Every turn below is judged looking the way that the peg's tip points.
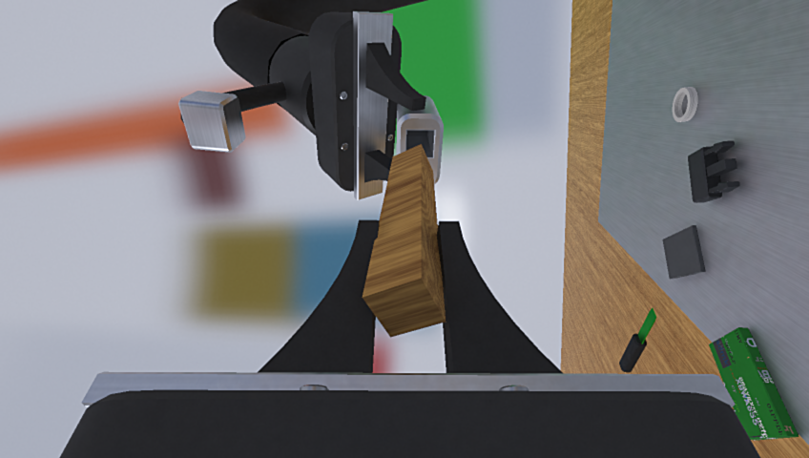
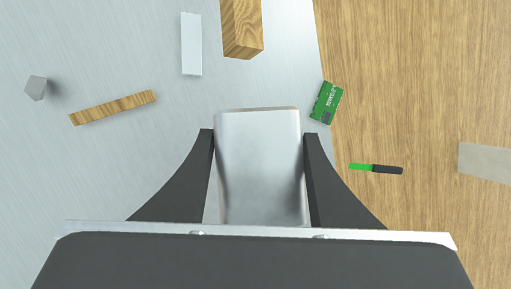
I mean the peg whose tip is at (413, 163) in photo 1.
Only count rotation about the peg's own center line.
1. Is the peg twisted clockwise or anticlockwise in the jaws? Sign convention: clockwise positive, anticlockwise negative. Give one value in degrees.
-26

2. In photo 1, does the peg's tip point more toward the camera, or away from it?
away

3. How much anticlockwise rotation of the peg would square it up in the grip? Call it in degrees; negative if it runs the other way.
-26

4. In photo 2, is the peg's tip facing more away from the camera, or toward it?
toward
